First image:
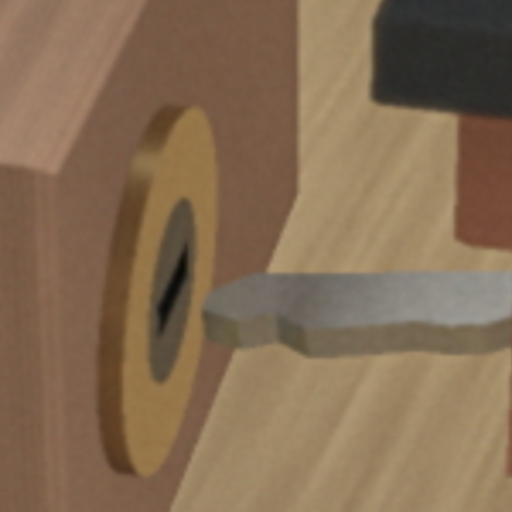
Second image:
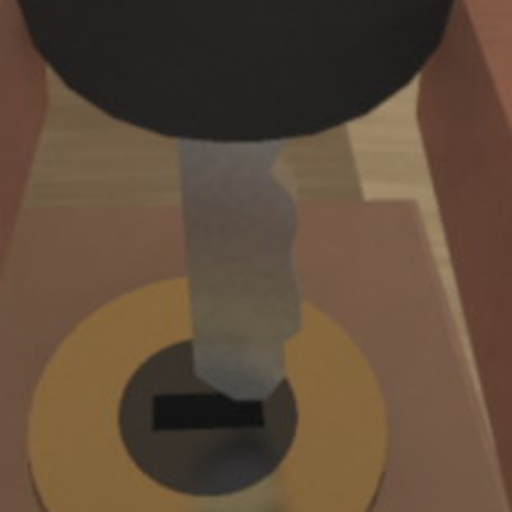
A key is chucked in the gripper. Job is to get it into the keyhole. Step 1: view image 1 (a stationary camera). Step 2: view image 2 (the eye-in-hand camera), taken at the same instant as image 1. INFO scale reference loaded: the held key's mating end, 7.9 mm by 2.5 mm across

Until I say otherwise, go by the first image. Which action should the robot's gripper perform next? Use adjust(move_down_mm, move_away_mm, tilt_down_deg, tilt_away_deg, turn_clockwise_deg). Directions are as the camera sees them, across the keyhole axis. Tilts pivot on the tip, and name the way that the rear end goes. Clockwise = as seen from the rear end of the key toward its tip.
adjust(-1.5, 2.8, 7, 1, -4)
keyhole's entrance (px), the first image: (172, 290)
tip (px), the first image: (206, 316)
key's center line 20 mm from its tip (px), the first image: (476, 314)
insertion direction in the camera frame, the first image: [-0.99, -0.11, 0.10]
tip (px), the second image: (250, 383)
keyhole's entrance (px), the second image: (208, 411)
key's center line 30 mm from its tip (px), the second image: (239, 84)
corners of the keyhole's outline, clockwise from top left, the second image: (152, 395), (261, 391), (265, 427), (152, 431)
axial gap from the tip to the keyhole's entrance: 3.4 mm
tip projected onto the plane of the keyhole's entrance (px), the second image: (248, 414)
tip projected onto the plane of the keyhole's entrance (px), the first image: (161, 310)
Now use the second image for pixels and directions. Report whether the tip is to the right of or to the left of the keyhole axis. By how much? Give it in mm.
right, 3.1 mm
